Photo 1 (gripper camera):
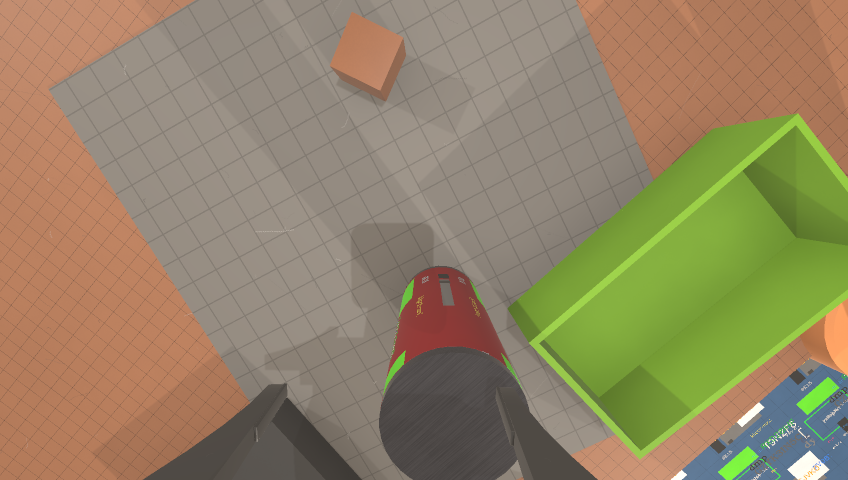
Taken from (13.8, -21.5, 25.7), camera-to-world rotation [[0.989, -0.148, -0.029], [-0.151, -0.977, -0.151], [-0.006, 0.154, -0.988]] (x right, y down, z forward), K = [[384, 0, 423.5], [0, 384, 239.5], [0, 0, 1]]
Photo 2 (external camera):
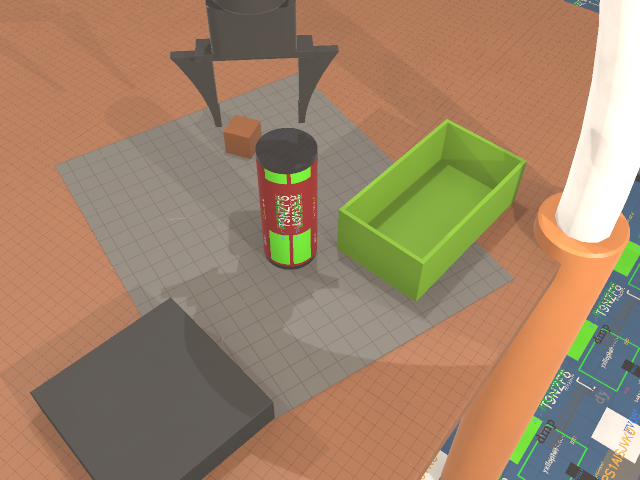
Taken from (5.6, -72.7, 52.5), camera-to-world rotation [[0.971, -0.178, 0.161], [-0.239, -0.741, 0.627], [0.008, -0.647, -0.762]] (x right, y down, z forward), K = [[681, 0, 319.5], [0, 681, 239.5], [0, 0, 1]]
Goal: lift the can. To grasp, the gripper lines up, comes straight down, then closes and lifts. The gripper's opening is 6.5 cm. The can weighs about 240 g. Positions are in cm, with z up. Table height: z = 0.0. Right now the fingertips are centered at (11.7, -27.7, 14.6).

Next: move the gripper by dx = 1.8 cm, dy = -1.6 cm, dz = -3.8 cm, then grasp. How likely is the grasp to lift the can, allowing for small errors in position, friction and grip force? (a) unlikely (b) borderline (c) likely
c

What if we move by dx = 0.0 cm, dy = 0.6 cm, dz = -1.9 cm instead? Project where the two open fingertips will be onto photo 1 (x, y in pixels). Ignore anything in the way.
(303, 345) and (484, 348)

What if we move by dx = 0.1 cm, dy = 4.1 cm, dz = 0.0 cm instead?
(262, 260) and (482, 263)
